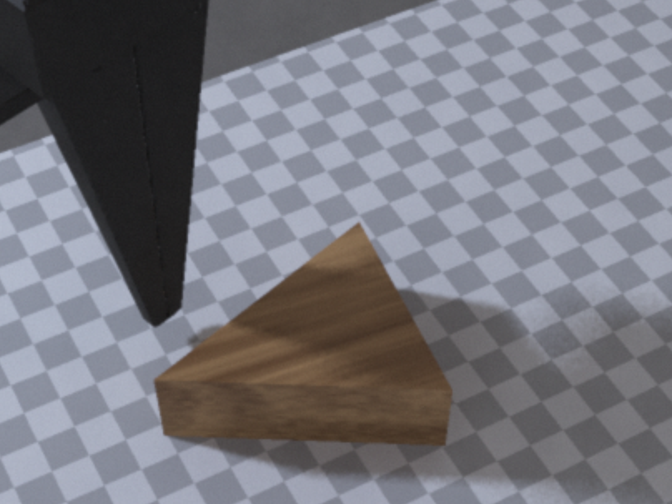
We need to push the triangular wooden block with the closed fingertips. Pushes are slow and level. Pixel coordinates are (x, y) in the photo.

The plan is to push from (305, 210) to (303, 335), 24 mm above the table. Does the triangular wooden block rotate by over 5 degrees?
No.
